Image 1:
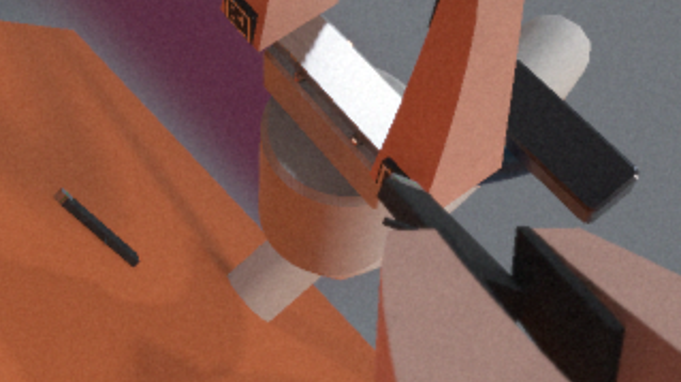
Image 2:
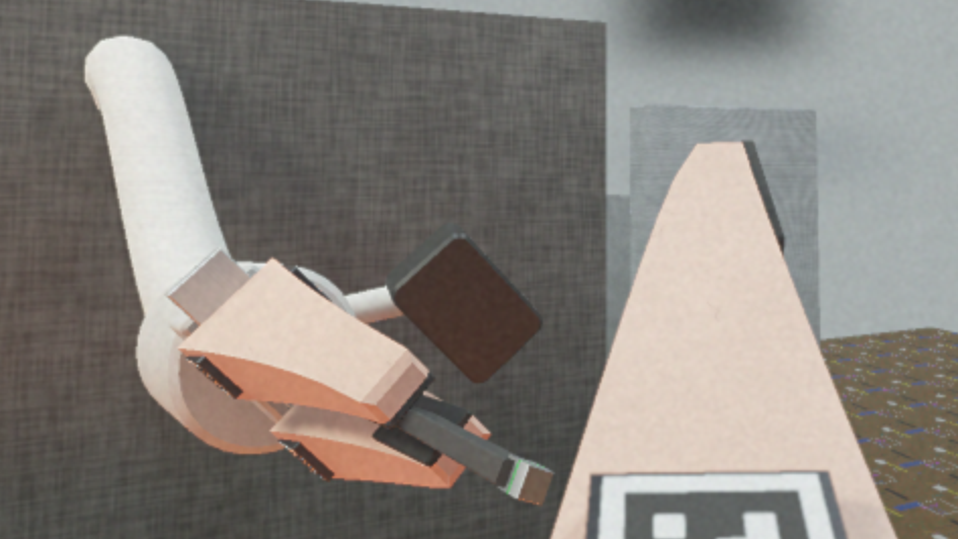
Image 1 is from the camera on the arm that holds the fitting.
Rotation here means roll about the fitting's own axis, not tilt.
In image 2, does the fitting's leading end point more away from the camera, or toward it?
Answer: toward
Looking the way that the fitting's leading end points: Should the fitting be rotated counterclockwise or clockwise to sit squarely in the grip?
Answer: counterclockwise
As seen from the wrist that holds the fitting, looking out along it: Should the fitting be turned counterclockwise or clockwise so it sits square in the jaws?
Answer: counterclockwise
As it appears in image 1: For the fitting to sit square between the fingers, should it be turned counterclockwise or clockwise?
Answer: counterclockwise
